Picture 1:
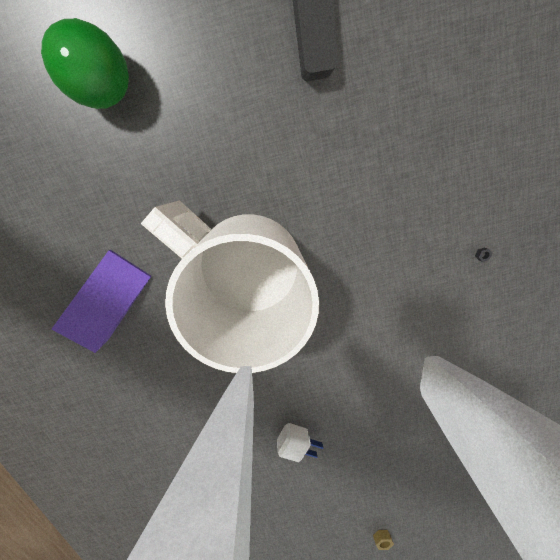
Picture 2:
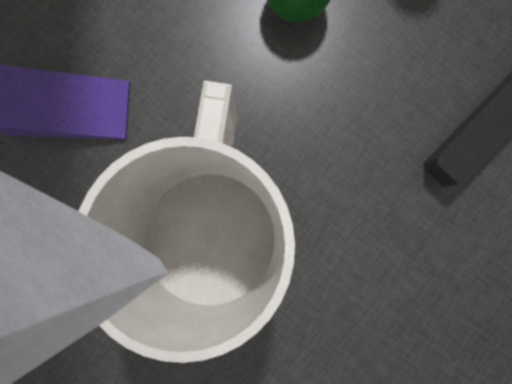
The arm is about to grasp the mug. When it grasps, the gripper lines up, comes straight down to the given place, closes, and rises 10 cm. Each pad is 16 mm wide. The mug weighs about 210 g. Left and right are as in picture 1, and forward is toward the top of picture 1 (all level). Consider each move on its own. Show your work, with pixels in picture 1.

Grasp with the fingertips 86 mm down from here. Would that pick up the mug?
Open fingertips: (257, 293) and (353, 289)
Their height above the table: 52 mm
Way in: clear.
The fingers overlap it by 29 mm from their tips.
Width at the pads: 6 mm
Once gripped, the pads press on it about 5° from head-on.
Weight: about 210 g
Center of mass: (241, 274), 43 mm horizontally from the middle of where it's gripped
The pads can hold that.
Answer: Yes

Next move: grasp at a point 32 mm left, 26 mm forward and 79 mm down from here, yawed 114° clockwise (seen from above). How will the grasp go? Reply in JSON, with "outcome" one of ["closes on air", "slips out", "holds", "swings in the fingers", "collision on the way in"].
Open fingertips: (236, 301) and (274, 204)
Their height above the table: 59 mm
Way in: clear.
The fingers overlap it by 22 mm from their tips.
Width at the pads: 6 mm
Once gripped, the pads press on it about 5° from head-on.
Weight: about 210 g
Center of mass: (241, 274), 36 mm horizontally from the middle of where it's gripped
The pads can hold that.
Answer: {"outcome": "holds"}

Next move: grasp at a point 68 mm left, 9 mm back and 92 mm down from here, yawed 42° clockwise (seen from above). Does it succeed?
Open fingertips: (161, 274) and (239, 329)
Their height above the table: 46 mm
Way in: a finger hits the mug at (231, 368).
Answer: No

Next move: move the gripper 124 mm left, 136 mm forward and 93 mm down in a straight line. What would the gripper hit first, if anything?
Path of the gripper's tip: (338, 377) to (58, 30)
Height above the table: 138 mm to 45 mm
Nothing is in the way.
Answer: Nothing

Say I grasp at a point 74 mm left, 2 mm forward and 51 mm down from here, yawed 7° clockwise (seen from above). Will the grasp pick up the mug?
Open fingertips: (108, 311) and (232, 320)
Their height above the table: 87 mm
Way in: clear.
Between the pads: nothing. They close 6 mm short of it.
Answer: No
